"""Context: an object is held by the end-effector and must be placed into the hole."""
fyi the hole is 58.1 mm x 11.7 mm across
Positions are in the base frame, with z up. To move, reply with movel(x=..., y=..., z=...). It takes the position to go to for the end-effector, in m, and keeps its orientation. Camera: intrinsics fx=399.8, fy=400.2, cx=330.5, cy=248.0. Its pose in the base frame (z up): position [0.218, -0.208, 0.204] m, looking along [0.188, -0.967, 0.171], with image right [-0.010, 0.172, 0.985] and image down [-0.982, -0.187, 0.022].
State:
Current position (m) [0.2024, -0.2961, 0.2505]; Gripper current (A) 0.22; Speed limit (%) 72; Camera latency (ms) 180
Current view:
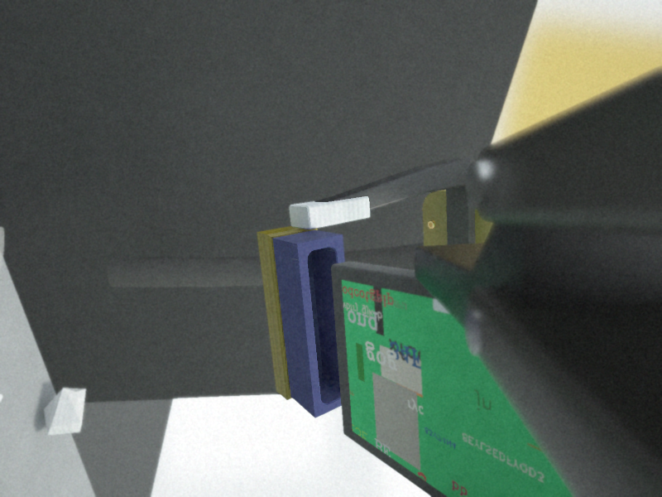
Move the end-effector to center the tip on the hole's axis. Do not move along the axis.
movel(x=0.2032, y=-0.2986, z=0.2563)
